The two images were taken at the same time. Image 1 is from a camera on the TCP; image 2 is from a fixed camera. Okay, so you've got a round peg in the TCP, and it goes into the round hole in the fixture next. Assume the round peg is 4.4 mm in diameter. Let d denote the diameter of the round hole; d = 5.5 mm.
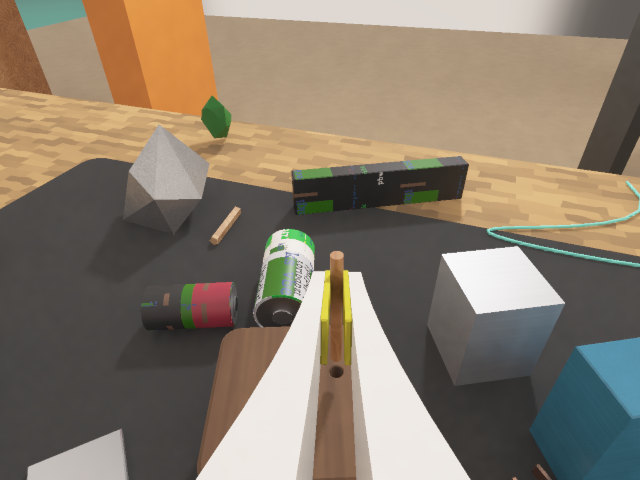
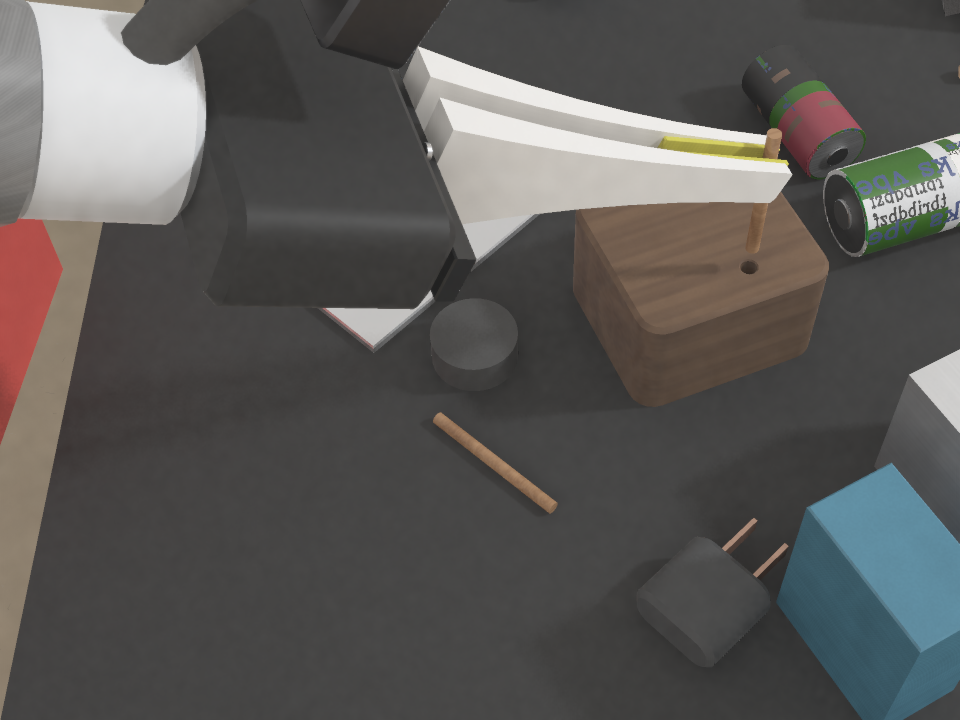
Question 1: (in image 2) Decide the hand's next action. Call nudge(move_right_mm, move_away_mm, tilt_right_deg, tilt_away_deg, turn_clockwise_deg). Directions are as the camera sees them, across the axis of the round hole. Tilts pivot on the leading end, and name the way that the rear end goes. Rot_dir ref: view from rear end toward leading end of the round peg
nudge(0.1, -0.2, 0, 0, 0)
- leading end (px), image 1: (336, 357)
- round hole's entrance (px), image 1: (336, 371)
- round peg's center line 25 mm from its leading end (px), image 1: (336, 314)
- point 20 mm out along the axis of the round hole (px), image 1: (336, 340)
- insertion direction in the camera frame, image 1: [0.02, 0.79, 0.61]
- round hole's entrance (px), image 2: (748, 266)
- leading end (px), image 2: (752, 248)
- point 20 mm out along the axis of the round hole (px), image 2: (756, 227)
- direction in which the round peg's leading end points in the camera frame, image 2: [0.03, 0.57, 0.82]
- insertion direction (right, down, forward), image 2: [0.03, 0.57, 0.82]
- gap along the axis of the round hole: 9.4 mm
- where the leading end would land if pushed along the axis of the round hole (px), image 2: (748, 266)
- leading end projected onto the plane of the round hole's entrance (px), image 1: (335, 371)

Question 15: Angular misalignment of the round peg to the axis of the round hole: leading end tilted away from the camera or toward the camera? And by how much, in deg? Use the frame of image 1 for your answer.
0°
